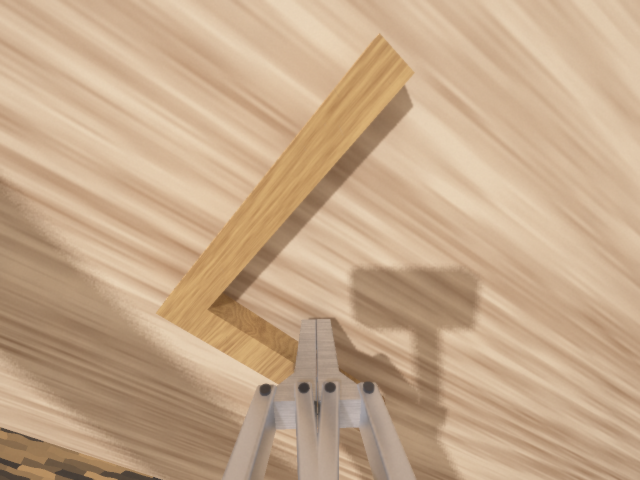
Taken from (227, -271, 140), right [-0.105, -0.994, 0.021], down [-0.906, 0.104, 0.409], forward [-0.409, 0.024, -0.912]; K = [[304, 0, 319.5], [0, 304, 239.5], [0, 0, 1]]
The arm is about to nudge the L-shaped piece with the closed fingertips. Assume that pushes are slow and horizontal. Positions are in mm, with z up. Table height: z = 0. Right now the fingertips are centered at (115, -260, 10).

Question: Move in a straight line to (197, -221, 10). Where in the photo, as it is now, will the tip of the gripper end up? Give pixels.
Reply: (205, 191)

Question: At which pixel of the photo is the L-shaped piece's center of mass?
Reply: (284, 290)

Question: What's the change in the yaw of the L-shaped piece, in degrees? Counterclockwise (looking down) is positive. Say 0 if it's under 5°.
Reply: 0
